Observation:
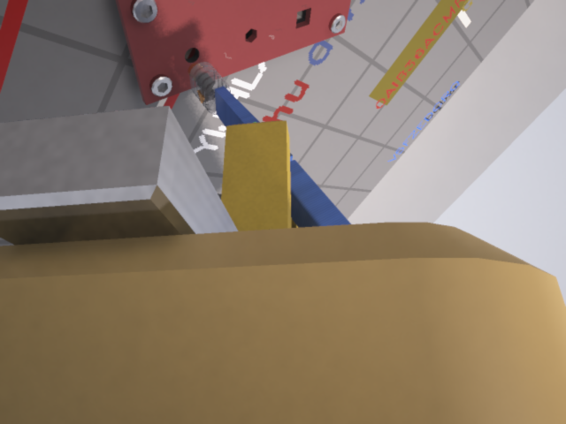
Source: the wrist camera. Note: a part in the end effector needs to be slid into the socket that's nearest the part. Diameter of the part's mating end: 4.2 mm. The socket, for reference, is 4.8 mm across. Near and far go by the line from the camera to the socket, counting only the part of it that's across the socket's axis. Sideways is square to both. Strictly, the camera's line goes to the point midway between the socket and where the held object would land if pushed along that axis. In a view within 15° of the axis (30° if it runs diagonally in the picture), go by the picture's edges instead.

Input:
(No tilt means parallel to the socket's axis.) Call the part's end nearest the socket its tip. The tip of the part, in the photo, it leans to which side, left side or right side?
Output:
right
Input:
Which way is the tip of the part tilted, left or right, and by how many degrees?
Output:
Right, 1.9 degrees
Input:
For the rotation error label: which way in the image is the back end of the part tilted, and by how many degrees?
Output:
Left, 1.9°
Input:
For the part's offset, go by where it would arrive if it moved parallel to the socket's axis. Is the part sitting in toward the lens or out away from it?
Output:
in
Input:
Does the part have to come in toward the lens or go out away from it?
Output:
out
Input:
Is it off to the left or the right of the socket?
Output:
left
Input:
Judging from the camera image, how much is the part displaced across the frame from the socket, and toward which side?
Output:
2 mm toward the left
